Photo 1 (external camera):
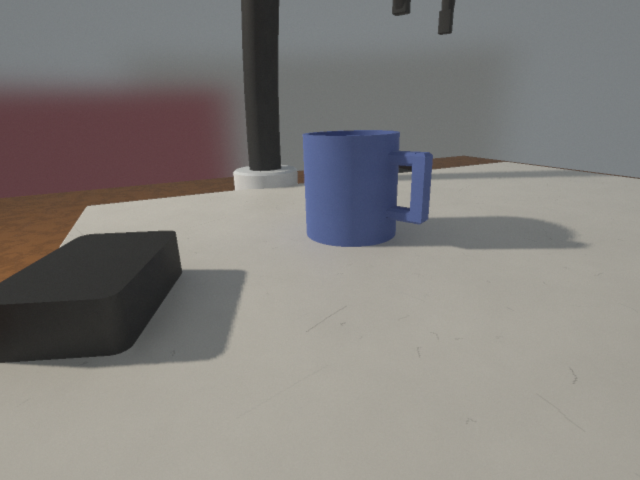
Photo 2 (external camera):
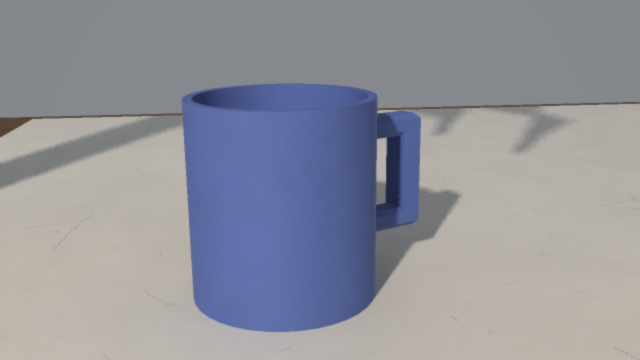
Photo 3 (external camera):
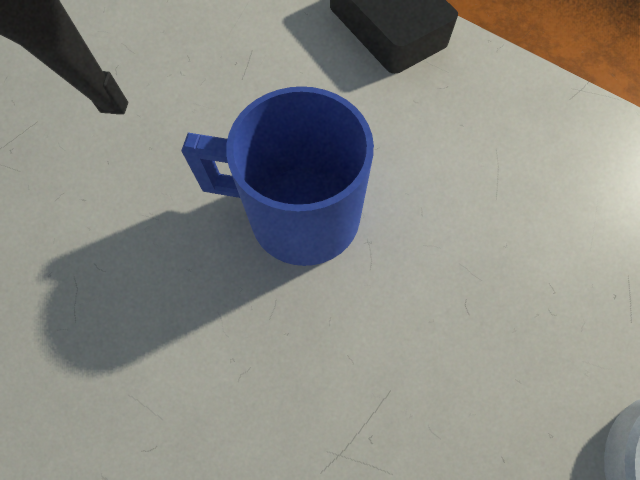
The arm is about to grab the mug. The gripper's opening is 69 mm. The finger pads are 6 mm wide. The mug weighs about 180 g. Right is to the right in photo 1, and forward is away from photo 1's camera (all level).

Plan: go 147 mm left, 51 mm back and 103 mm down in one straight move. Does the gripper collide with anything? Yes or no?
No
